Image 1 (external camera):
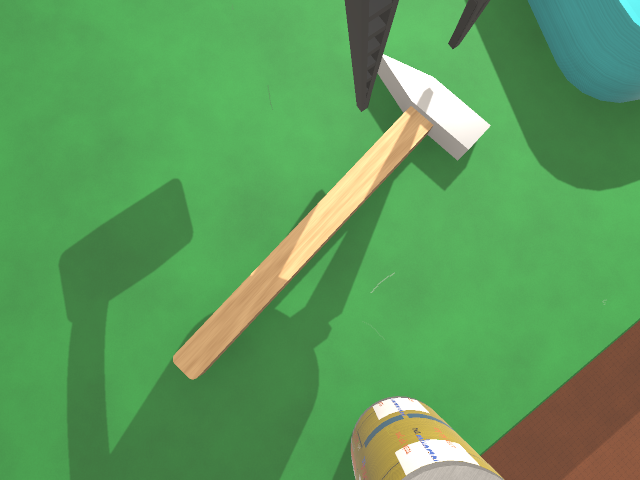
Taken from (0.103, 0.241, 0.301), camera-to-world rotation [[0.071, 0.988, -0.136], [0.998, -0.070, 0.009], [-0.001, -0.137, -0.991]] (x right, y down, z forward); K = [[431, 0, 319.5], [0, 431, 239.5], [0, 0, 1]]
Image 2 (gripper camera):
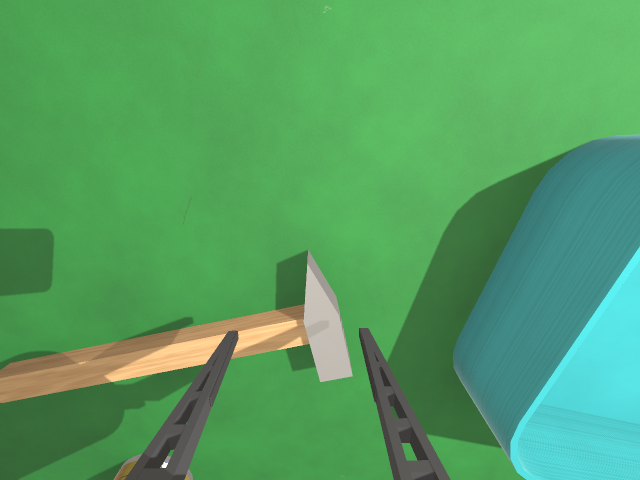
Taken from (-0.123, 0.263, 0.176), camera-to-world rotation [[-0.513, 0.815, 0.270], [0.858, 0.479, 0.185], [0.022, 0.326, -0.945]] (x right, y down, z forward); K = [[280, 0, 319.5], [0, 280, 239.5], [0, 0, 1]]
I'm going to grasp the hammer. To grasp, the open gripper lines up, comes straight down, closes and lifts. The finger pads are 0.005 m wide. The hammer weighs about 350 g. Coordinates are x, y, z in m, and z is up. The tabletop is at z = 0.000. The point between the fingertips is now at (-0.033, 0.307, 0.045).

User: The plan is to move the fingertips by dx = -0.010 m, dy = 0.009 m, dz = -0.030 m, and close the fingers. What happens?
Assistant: It's held firmly, and lifts cleanly.

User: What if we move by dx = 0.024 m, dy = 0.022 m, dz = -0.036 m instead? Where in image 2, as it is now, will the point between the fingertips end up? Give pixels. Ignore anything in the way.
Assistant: (311, 338)

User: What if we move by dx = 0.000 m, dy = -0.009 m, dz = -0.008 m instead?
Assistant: (285, 317)
